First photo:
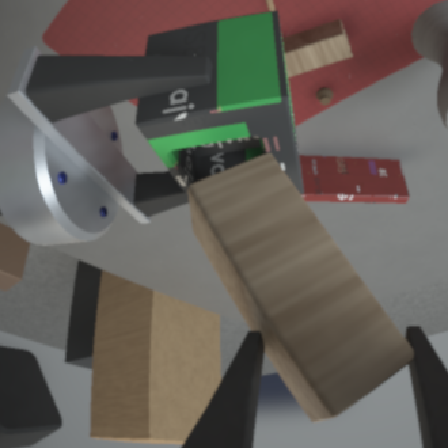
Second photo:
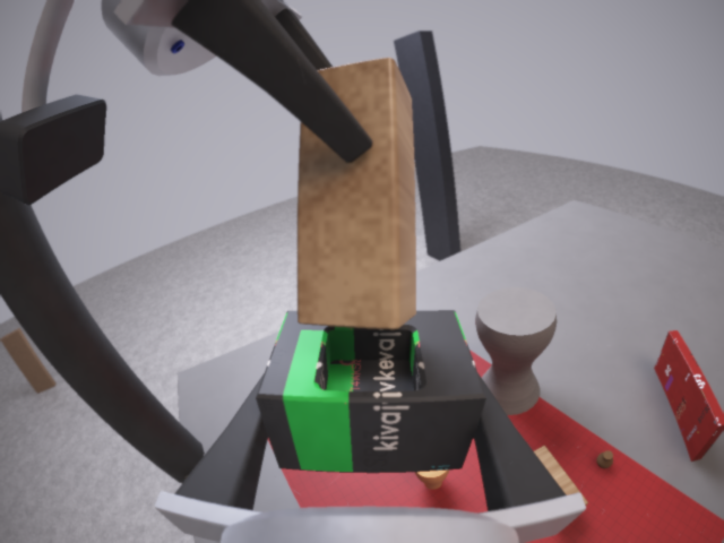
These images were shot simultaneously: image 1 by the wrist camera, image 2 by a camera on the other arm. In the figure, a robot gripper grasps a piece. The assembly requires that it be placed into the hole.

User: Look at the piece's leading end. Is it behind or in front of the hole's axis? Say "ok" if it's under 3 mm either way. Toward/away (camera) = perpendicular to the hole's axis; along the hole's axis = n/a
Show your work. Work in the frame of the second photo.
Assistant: The second photo: leading end at (361, 319), hole at (370, 354)
The first photo: leading end at (229, 193), hole at (223, 167)
Let g be the gap along the axis, d the offset away from the second photo's camera, and s the offset to the right in the second photo
s ≈ -2.9 mm
In the second photo it looks 11.3 mm out along the axis: 0.76 g + 0.64 d + 0.01 s = 11.3
In the first photo it looks 1.6 mm across the axis (right is positive): 0.97 d + 0.24 s = 1.6
Solving: g = 12.9 mm, d = 2.4 mm
=> ok
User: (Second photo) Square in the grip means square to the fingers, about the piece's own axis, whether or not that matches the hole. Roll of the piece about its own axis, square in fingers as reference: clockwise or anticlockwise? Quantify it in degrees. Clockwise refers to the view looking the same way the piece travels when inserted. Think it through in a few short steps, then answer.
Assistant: Across its leading end, its midline runs from (318, 317) to (407, 321)
Square in the fingers, that would run from (314, 319) to (407, 319)
So it's rolled about 17° clockwise
=> 17° clockwise
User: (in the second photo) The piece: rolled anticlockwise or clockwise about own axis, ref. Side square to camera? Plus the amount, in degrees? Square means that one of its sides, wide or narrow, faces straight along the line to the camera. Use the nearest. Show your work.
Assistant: Across its leading end, its midline runs from (318, 317) to (407, 321)
Square to the camera, that would run from (314, 319) to (407, 319)
So it's rolled about 18° clockwise
=> 18° clockwise
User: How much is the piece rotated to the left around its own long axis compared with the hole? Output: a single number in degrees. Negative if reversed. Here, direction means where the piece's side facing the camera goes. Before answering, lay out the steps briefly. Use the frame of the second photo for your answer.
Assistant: Across its leading end, its midline runs from (318, 317) to (407, 321)
Matched to the hole, that would run from (314, 319) to (407, 319)
So it's rolled about 17° to the left
=> +17
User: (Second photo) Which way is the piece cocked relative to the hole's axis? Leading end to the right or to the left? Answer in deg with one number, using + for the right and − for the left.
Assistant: -1
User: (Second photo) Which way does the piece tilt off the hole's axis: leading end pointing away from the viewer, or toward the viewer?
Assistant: toward
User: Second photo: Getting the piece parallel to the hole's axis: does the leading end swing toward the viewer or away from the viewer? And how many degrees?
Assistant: 26° away
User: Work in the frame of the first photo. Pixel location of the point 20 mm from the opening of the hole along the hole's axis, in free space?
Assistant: (226, 216)
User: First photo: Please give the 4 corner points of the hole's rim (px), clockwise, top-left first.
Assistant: (169, 153), (258, 137), (271, 180), (196, 191)
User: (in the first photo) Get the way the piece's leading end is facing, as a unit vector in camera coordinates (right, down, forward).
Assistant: [-0.56, -0.77, 0.32]
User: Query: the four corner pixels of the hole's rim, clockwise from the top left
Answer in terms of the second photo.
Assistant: (327, 326), (412, 326), (422, 387), (317, 387)
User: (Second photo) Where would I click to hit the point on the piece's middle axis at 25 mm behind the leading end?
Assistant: (360, 242)
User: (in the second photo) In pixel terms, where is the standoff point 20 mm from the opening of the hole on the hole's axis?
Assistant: (370, 304)
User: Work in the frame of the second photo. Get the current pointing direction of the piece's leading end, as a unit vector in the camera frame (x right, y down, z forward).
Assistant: [0.00, 1.00, 0.01]
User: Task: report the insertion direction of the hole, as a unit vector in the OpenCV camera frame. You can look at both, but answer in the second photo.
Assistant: [0.01, 0.90, 0.44]
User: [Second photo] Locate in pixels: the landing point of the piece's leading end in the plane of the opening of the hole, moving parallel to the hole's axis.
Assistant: (361, 350)
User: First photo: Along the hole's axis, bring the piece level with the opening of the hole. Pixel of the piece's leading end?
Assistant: (227, 162)
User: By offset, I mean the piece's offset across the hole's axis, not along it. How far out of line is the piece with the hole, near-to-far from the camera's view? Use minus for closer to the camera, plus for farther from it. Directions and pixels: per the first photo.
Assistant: -3.4 mm
